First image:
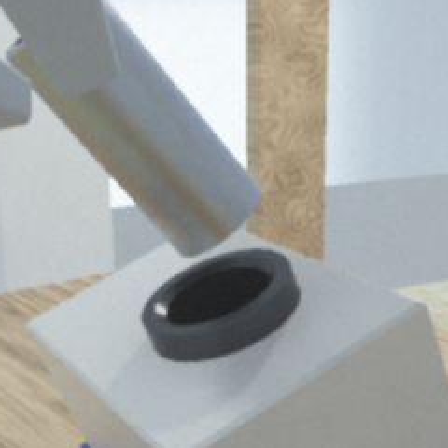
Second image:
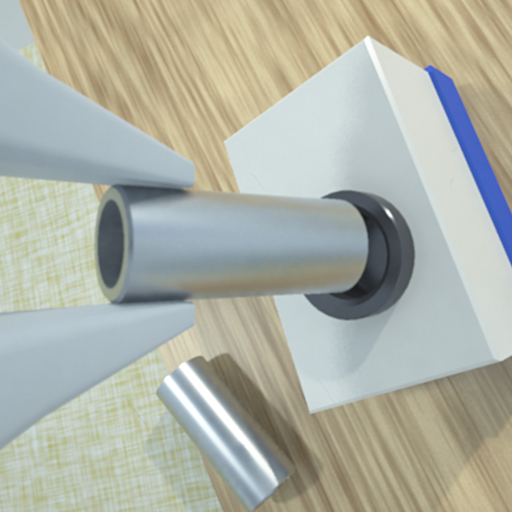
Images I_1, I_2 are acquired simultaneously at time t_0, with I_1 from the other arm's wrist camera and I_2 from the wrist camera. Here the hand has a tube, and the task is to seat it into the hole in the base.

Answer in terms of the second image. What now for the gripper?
Tilt the tube's back end 18° closer to the camera, pivoting on its tip. Shift the tube 2.7 mm down in the image and 7.4 mm farther from the camera. Then slide it straight in.
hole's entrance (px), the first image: (214, 289)
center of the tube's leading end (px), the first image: (219, 220)
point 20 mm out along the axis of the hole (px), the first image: (186, 219)
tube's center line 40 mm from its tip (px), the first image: (112, 94)
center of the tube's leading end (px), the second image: (336, 246)
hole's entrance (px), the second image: (342, 255)
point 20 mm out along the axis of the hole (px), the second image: (304, 256)
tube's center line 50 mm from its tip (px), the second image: (164, 244)
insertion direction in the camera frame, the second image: [0.61, 0.00, 0.79]
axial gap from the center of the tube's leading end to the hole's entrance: 15.4 mm
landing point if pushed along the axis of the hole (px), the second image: (363, 245)
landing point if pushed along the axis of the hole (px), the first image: (240, 274)

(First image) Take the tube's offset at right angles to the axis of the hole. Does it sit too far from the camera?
Yes.

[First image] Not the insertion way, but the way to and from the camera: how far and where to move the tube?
2.6 mm closer to the camera
